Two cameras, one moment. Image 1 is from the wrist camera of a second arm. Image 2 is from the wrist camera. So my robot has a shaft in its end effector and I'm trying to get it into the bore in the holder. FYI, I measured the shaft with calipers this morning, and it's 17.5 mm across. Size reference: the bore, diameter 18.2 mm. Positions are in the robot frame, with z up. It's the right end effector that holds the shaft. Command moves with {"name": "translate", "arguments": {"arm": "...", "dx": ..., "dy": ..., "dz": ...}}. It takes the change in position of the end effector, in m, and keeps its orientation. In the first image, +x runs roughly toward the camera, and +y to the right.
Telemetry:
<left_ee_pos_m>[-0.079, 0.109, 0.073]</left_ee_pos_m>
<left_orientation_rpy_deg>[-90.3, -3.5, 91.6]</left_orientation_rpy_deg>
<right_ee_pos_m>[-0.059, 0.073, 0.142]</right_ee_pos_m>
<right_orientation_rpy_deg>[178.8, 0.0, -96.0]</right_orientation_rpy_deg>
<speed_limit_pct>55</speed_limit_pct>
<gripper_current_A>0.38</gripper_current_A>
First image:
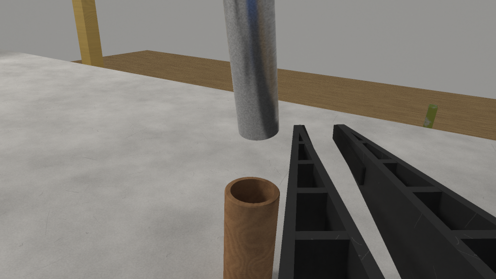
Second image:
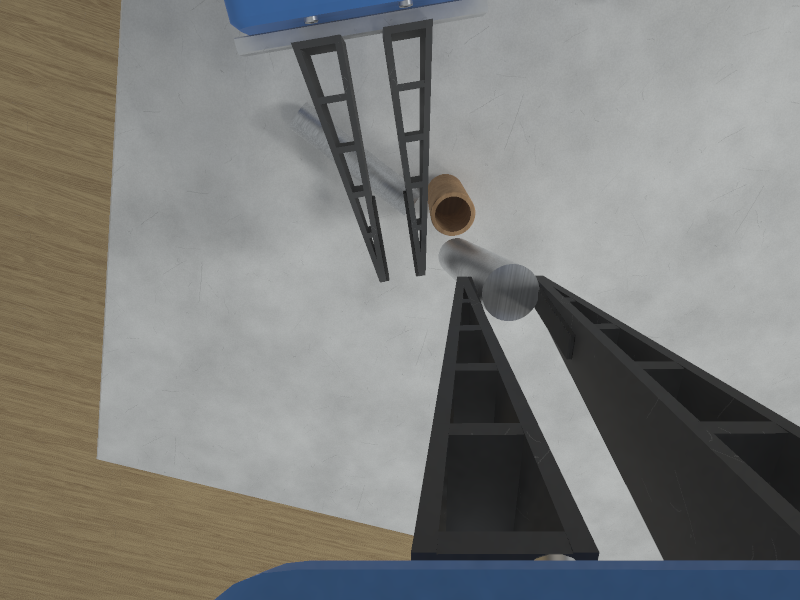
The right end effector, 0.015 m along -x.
{"name": "translate", "arguments": {"arm": "right", "dx": -0.015, "dy": 0.000, "dz": 0.000}}
